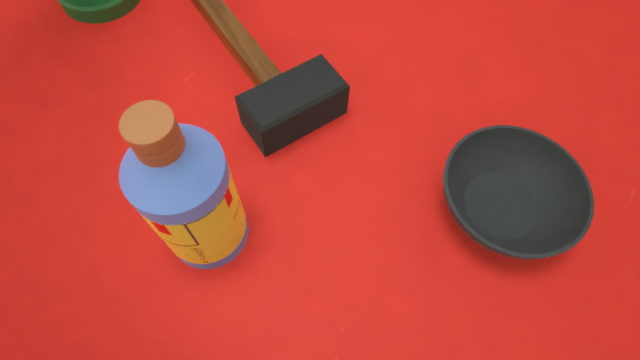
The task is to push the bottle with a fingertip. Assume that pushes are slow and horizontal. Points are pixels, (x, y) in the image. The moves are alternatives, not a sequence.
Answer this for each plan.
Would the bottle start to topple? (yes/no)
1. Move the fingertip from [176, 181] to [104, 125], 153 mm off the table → yes
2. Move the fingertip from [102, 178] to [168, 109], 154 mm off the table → yes
